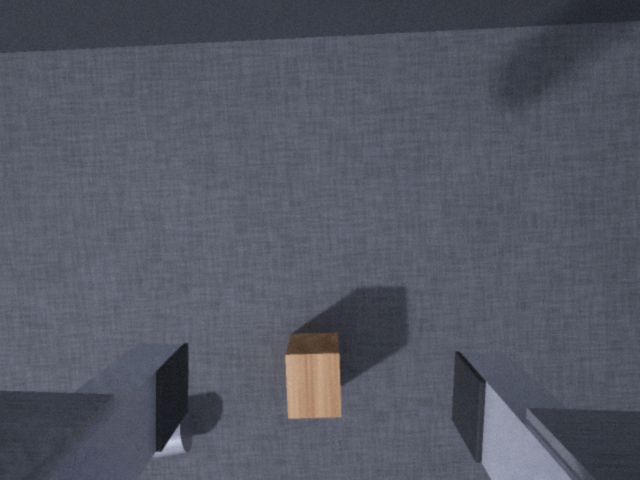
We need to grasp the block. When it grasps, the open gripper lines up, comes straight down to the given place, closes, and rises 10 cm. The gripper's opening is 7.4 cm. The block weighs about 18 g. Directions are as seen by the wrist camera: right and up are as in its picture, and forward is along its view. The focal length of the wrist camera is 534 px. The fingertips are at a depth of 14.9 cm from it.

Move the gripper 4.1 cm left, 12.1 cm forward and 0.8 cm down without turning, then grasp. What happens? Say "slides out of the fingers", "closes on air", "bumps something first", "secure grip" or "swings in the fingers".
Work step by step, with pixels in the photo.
Open fingertips: [167, 331] and [312, 336]
Their height above the table: 1.6 cm
Way in: a finger hits the block at [313, 385].
Answer: bumps something first

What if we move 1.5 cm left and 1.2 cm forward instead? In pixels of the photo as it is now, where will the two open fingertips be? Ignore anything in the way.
[147, 367] and [392, 375]

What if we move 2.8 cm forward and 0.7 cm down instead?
[209, 375] and [432, 382]
